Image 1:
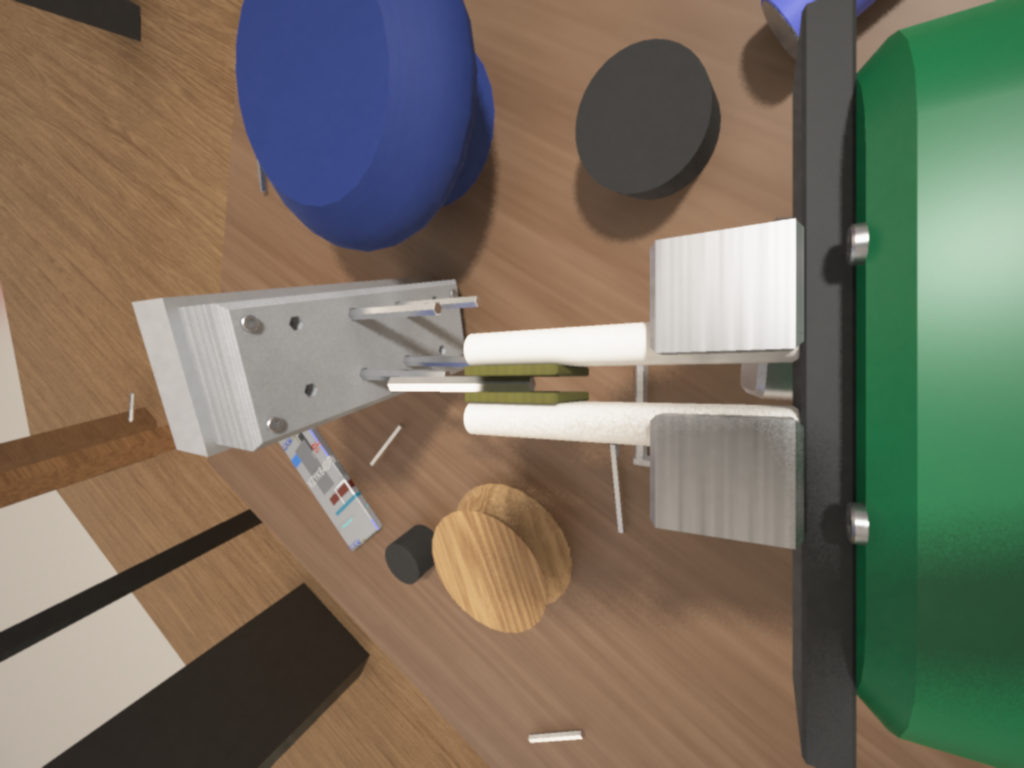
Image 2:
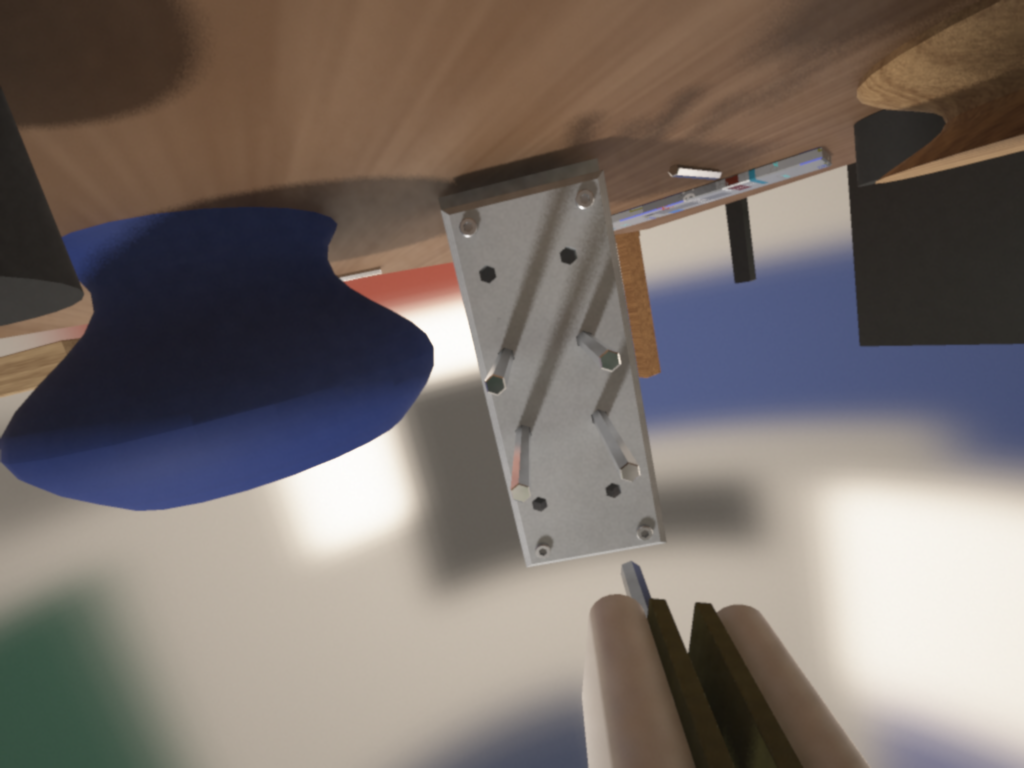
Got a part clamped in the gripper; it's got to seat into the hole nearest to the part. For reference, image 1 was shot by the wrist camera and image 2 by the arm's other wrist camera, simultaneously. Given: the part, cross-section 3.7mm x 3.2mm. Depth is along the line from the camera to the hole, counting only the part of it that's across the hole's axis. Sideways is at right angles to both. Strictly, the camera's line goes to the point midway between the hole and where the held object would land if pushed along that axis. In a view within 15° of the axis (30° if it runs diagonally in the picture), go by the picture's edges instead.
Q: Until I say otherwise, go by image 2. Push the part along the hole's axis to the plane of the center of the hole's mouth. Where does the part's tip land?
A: (601, 491)

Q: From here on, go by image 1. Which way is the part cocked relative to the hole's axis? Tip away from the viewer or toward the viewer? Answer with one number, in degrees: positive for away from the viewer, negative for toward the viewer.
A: -1.4

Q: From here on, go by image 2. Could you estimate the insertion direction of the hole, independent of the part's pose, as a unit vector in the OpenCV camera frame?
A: [0.04, -0.20, 0.98]

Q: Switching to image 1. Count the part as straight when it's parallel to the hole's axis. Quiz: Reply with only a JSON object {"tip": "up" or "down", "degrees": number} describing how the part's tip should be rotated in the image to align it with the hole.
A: {"tip": "up", "degrees": 2.1}

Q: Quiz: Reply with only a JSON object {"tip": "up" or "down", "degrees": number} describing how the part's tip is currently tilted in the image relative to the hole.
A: {"tip": "down", "degrees": 2.1}

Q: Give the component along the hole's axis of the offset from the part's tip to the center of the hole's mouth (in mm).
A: 31.6 mm

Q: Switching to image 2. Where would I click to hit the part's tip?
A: (630, 569)

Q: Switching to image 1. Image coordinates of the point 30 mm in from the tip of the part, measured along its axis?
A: (499, 384)

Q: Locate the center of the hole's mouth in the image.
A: (311, 390)

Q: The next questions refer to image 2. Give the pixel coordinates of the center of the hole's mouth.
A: (613, 490)

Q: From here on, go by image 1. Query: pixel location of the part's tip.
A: (392, 384)

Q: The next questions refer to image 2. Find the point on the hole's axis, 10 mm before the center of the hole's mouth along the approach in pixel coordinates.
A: (621, 509)

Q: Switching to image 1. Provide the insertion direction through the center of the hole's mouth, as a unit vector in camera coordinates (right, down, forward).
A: [-0.86, -0.03, 0.51]

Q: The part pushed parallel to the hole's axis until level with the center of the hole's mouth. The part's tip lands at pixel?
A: (310, 380)

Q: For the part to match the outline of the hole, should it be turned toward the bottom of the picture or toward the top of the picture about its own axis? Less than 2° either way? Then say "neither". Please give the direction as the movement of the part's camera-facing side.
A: Down

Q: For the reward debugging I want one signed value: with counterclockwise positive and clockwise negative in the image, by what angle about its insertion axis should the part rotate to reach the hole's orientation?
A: 14.9°

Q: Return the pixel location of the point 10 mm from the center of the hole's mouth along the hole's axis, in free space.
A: (334, 391)
